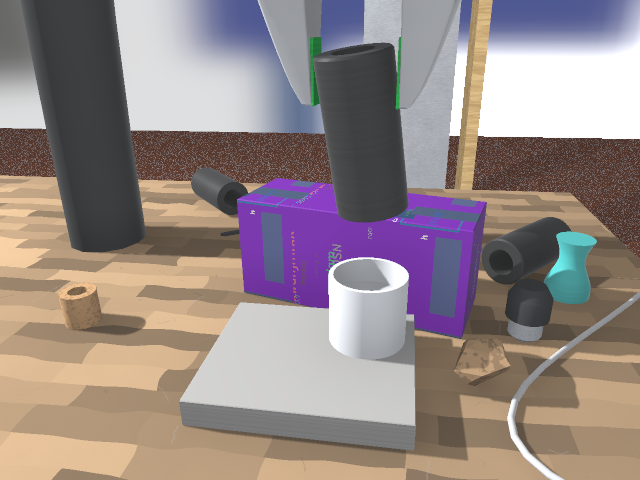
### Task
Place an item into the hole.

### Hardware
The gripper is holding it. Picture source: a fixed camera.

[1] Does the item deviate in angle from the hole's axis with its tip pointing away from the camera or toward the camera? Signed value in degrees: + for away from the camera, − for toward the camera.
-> +5

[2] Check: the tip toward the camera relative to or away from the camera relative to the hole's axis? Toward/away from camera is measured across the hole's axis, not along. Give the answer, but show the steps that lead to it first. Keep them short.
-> Tip at (372, 206), hole at (368, 273)
Gap along the axis ≈ 39.5 mm
Pushed straight in, it lands at (370, 281)
Its miss has a component of 7.8 px toward the camera
Scale that way ≈ 0.89 px/mm
Offset = 7.8 / 0.89 = 8.8 mm
Answer: Toward

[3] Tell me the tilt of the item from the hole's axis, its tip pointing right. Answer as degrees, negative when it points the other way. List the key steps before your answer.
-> Tip at (372, 206)
50 mm back along its center line: (359, 99)
If it were straight, that would be at (375, 96)
The difference has a component of 16.6 px left
At about 2.35 px/mm, that's 16.6 / 2.35 = 7.1 mm
Its back end leans asin(7.1 / 50) = 8° that way, so its tip points right
Answer: +8

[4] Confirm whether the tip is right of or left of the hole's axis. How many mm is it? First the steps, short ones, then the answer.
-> Tip at (372, 206), hole at (368, 273)
Gap along the axis ≈ 39.5 mm
Pushed straight in, it lands at (370, 281)
Its miss has a component of 2.1 px right
Scale that way ≈ 1.98 px/mm
Offset = 2.1 / 1.98 = 1.1 mm
Answer: Right, 1.1 mm

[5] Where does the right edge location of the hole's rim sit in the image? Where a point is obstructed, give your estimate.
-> (404, 275)

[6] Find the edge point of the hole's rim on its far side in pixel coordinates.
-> (369, 259)

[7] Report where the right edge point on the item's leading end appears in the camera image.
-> (408, 202)

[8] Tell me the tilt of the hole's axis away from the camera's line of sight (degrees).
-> 64°

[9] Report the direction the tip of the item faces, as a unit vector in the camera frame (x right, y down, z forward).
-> [0.16, 0.88, 0.45]

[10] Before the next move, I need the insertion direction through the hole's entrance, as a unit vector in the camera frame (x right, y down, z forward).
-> [0.01, 0.92, 0.39]
